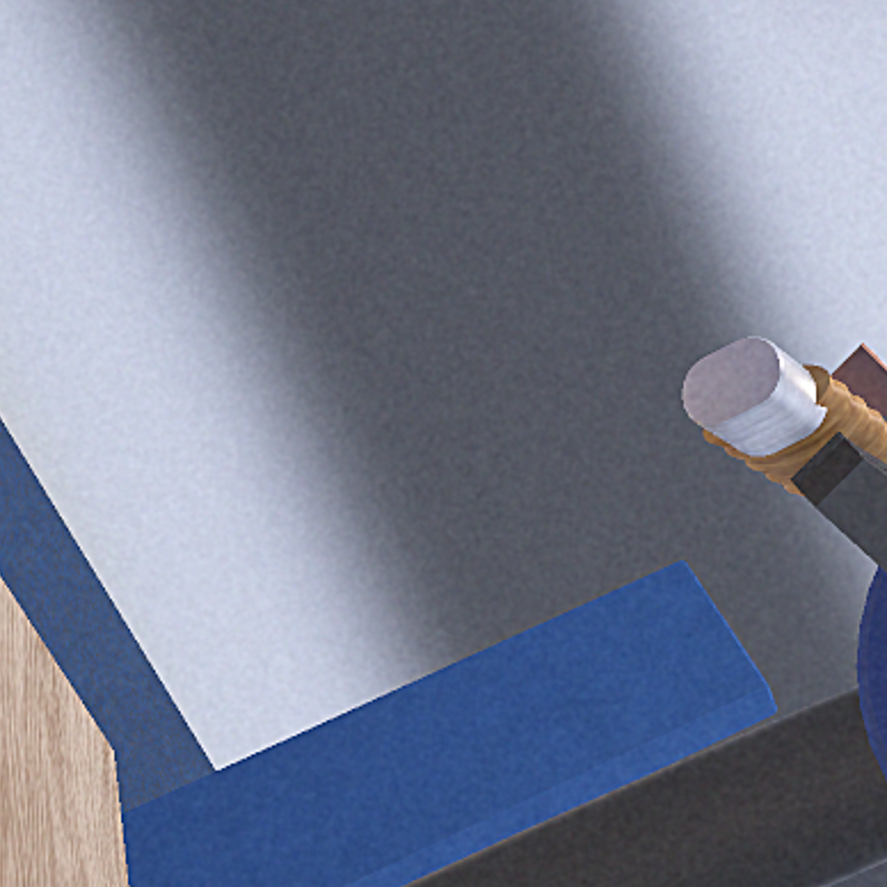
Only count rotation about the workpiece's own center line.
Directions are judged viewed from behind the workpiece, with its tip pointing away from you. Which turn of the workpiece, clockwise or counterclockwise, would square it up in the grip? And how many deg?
21° clockwise
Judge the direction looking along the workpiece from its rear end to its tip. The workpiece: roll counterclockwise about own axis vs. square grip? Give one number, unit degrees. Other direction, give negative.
21
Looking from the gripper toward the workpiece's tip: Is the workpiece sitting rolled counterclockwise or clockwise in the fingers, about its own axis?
counterclockwise
